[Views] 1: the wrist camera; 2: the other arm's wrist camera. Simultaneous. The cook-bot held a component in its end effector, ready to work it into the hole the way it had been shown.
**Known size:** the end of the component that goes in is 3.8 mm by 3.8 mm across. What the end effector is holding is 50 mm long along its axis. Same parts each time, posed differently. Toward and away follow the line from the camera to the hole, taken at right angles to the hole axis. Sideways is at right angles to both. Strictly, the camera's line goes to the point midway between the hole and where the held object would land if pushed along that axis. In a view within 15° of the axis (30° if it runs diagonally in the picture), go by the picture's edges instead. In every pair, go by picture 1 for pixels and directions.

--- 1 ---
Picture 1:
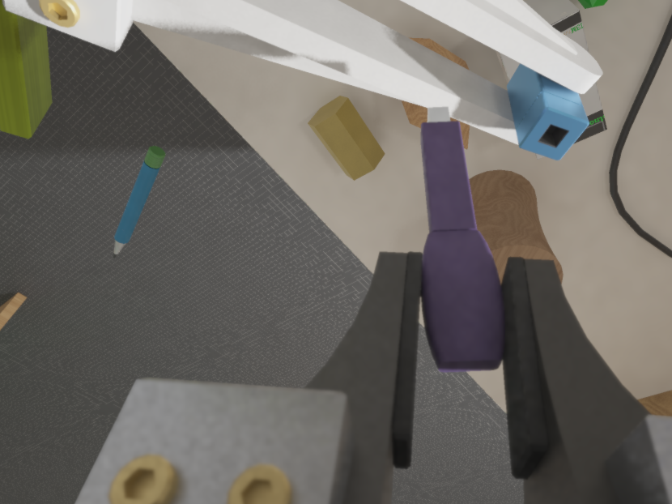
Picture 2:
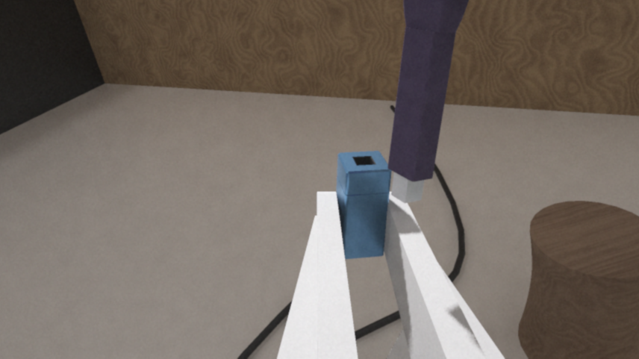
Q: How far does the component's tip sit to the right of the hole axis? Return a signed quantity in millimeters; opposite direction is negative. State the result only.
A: -21.1

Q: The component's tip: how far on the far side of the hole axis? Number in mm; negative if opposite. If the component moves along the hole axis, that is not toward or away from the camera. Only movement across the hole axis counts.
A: -15.7

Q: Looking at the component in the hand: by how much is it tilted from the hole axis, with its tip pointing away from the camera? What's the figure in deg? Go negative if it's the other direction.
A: -6.5

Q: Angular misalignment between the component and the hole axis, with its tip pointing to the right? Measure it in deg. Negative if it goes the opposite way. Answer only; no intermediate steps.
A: -2.0

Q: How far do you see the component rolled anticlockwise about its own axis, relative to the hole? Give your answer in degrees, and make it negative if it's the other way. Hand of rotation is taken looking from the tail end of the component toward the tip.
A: +20.6

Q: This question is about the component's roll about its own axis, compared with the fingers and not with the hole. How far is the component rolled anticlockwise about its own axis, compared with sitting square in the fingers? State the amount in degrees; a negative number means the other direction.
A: -0.6

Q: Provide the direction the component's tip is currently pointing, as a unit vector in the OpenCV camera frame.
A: [-0.03, -0.86, 0.51]

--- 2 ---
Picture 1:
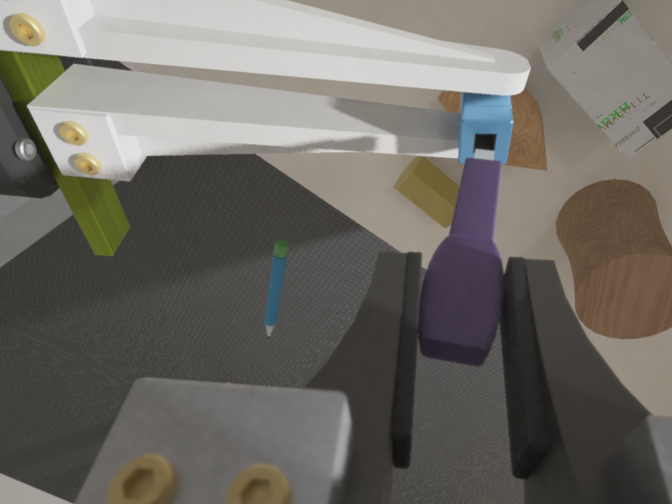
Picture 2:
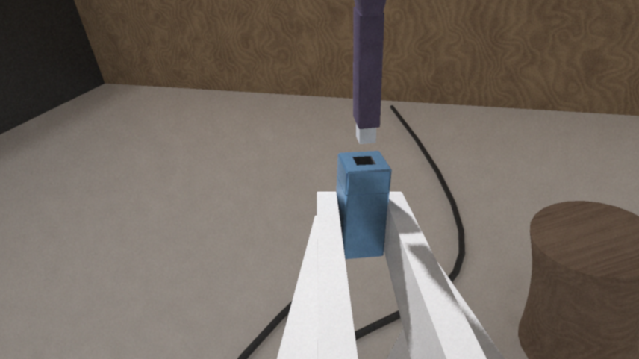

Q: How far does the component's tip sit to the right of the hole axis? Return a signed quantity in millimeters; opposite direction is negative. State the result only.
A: -0.2

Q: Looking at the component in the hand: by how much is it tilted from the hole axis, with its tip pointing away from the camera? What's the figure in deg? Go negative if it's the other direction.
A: +4.8

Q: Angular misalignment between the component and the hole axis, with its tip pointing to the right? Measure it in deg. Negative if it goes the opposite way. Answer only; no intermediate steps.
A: +5.3

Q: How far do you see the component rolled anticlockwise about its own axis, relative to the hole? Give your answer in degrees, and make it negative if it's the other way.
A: -1.6

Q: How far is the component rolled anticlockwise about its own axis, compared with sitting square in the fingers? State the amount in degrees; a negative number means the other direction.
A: -0.3

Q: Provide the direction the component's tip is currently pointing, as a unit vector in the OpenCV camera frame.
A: [0.23, -0.69, 0.69]

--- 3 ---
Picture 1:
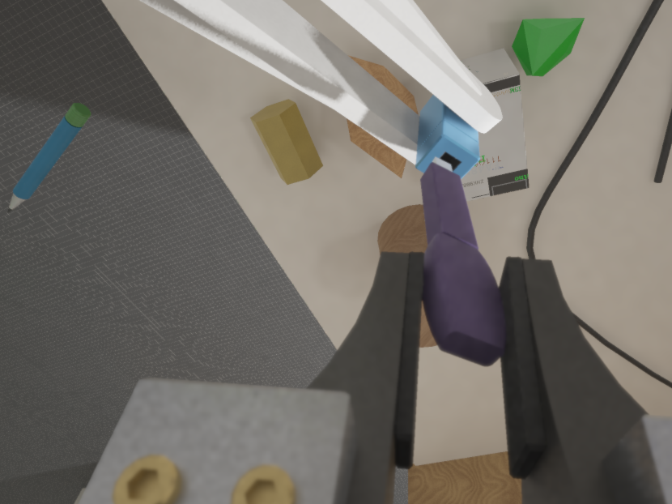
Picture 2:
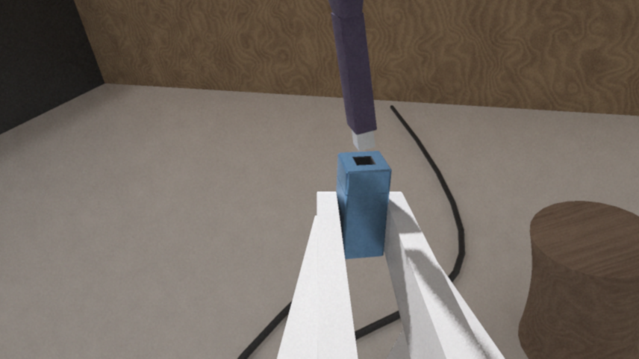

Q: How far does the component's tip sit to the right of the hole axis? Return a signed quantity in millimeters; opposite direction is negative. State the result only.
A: -1.9

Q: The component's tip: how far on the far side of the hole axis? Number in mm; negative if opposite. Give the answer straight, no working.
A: -2.7

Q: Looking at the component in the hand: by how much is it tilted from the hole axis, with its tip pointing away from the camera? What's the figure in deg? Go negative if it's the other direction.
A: +8.9

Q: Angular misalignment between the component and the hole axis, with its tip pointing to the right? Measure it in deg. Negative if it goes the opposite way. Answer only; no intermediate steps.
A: -5.8

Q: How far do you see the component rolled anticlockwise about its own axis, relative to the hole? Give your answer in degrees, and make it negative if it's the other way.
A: +5.0

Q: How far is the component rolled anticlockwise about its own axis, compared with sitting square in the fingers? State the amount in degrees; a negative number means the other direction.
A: -28.2

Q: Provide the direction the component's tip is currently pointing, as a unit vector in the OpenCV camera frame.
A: [0.00, -0.65, 0.76]

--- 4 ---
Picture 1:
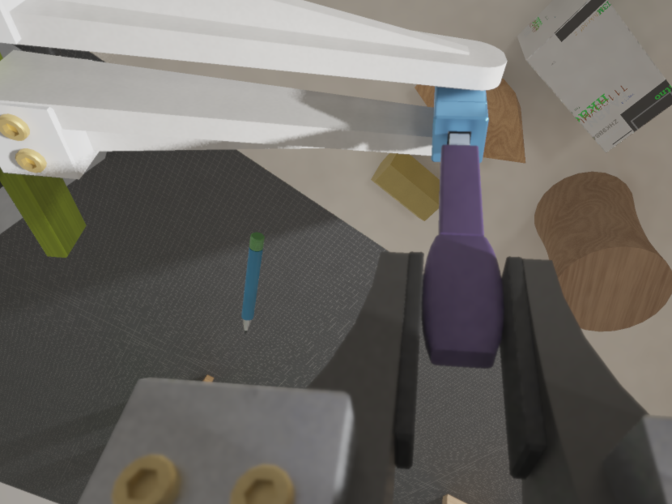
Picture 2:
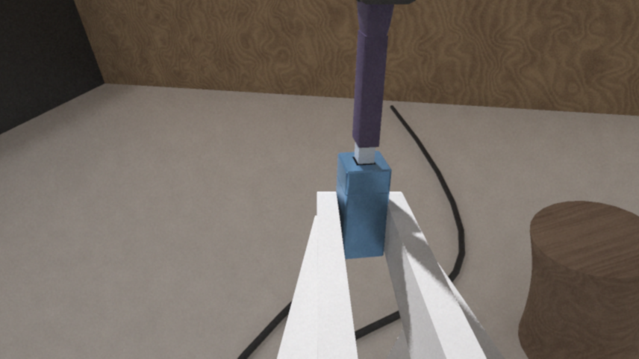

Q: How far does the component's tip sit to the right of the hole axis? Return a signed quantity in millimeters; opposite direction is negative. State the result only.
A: 0.0

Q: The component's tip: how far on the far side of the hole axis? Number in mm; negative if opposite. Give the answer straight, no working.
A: 0.0

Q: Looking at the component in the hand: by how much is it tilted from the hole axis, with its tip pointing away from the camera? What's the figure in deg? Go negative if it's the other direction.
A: 0.0

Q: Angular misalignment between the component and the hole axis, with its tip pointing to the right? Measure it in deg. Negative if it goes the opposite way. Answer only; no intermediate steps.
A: 0.0

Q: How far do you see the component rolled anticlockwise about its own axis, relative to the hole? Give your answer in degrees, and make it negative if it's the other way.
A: 0.0

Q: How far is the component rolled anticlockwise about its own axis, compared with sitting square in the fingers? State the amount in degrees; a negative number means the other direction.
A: 0.0

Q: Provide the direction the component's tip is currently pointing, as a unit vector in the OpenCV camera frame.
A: [0.09, -0.76, 0.64]

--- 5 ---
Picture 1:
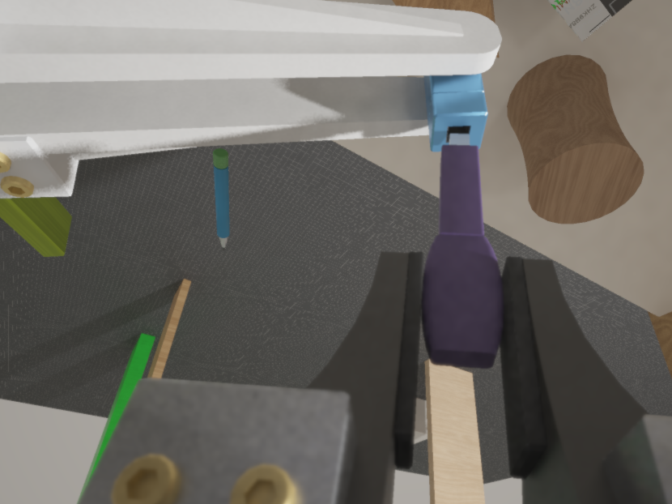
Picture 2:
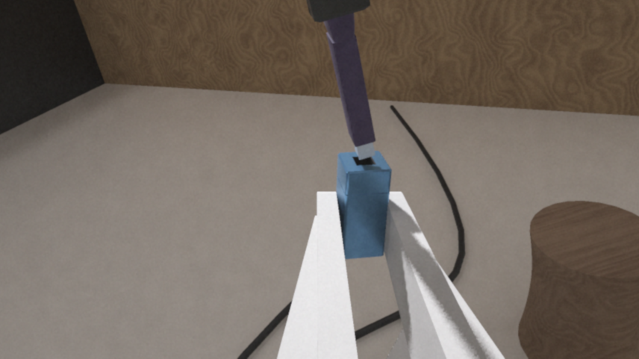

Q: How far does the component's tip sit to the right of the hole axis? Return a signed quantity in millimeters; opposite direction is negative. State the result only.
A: 0.0

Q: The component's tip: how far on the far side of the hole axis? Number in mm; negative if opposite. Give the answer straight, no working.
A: +0.2

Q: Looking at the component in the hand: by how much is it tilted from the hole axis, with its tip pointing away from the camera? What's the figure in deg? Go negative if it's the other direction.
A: +16.2

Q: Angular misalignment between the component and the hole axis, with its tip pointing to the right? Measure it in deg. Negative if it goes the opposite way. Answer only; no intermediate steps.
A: +3.4

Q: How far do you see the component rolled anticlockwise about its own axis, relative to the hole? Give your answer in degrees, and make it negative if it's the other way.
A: +0.4

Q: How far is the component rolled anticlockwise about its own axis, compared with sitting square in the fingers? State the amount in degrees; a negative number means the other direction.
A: 0.0

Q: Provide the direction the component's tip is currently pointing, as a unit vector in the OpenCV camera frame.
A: [0.09, -0.76, 0.64]

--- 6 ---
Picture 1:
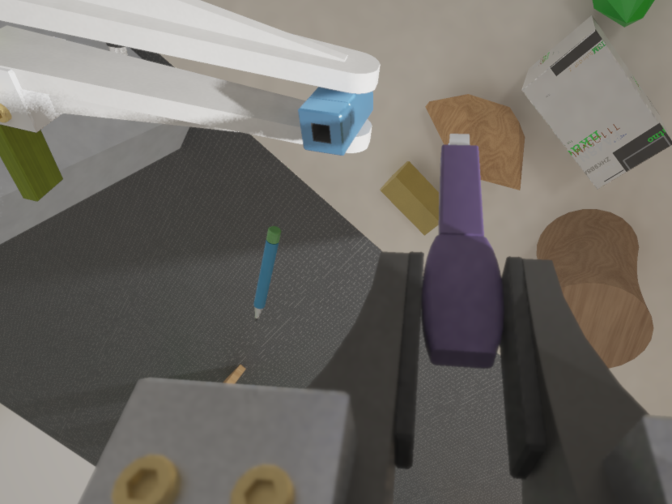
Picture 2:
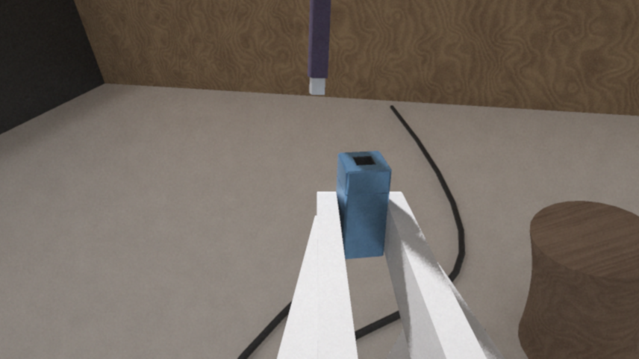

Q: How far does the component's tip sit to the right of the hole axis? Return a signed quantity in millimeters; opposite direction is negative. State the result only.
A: +26.3

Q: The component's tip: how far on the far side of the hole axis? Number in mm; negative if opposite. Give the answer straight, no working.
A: -19.8

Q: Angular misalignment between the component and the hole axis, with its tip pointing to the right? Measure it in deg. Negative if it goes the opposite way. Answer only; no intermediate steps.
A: -10.7

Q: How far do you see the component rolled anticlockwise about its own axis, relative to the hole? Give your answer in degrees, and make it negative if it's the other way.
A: +0.7

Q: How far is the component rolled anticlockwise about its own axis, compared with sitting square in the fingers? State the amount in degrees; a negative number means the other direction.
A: 0.0

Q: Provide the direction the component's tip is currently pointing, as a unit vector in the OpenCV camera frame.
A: [0.09, -0.76, 0.64]
